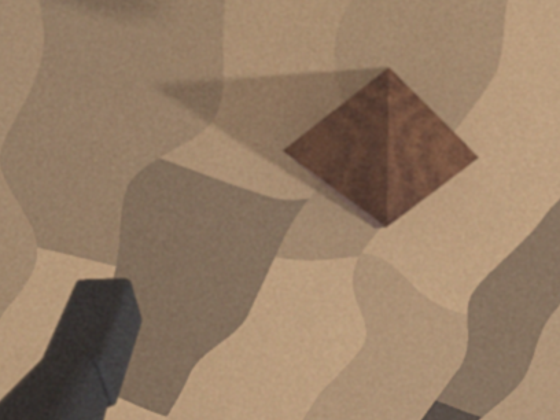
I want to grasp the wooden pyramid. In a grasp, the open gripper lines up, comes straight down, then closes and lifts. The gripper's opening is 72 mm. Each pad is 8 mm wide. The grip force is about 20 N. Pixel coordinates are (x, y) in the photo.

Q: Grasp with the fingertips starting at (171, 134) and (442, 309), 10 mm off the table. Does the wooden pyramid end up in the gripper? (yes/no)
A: no
